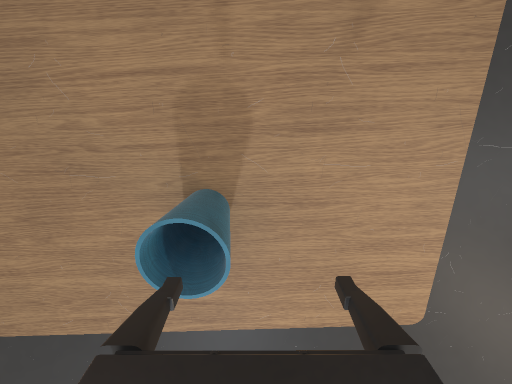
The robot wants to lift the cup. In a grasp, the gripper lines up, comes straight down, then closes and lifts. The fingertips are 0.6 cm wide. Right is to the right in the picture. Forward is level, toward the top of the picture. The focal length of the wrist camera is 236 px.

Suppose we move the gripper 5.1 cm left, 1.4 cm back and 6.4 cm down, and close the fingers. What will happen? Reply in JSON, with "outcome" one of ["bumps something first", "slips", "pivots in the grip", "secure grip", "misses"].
{"outcome": "secure grip"}
